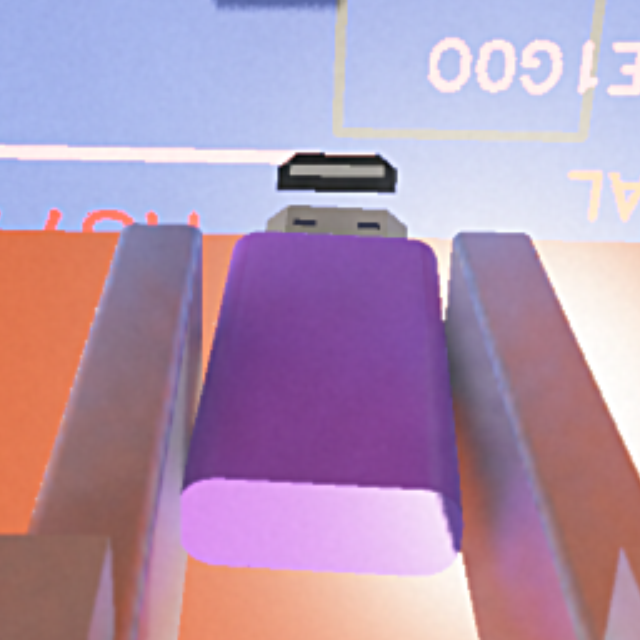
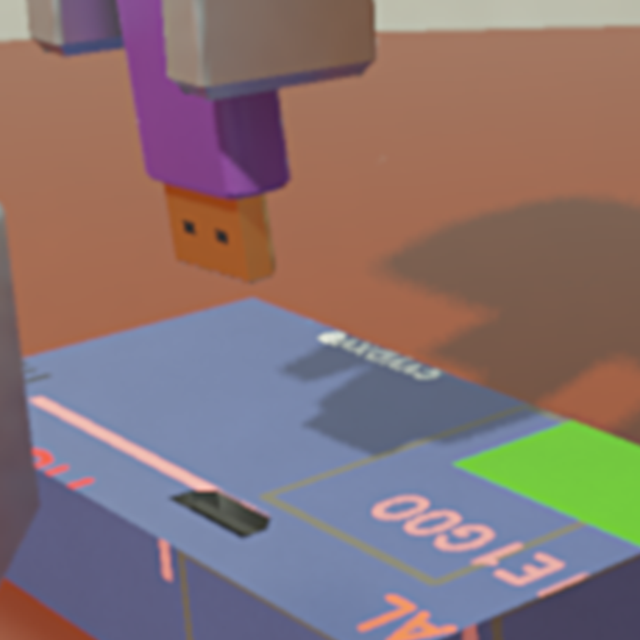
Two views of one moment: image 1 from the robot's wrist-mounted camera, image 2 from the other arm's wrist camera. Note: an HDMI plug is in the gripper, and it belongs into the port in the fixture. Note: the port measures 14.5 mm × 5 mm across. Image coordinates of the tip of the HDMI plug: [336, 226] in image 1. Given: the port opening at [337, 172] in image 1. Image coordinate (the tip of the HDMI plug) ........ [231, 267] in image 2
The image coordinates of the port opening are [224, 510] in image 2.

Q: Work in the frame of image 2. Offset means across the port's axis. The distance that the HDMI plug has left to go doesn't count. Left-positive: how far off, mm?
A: -3 mm

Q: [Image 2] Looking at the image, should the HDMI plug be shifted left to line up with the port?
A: Yes

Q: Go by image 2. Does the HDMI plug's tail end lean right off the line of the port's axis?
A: No

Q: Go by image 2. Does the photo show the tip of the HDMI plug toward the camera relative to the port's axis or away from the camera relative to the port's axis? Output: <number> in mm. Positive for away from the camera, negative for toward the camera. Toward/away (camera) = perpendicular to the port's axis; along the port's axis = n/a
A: 3
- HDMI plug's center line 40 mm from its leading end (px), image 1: [322, 465]
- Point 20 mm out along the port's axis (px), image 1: [341, 239]
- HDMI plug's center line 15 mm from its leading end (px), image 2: [208, 121]
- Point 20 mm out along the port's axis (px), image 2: [207, 328]
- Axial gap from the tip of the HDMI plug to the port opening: 25 mm
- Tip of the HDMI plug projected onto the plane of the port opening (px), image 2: [251, 498]
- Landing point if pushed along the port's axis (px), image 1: [332, 142]
